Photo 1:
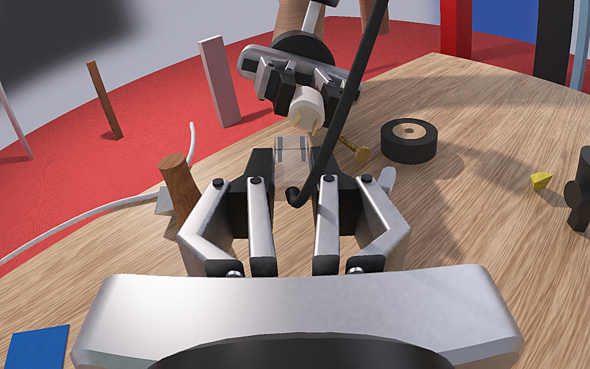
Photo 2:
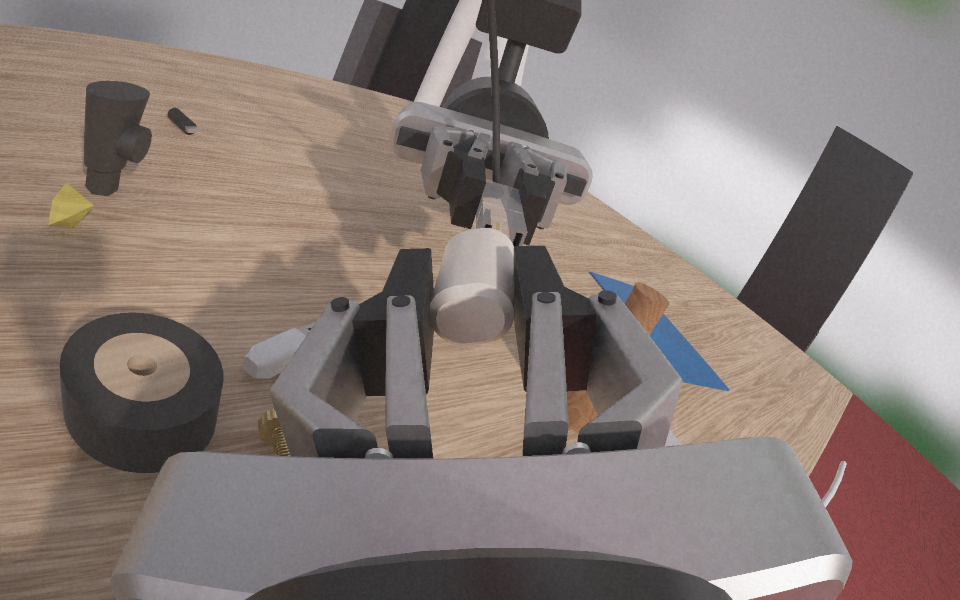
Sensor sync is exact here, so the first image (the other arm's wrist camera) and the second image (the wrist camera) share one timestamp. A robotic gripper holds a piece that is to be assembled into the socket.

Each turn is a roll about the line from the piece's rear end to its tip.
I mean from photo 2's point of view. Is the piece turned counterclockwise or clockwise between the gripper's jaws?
Counterclockwise

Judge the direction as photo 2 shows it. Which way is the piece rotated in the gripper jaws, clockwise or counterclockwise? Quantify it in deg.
11.4° counterclockwise

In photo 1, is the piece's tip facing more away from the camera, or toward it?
Toward
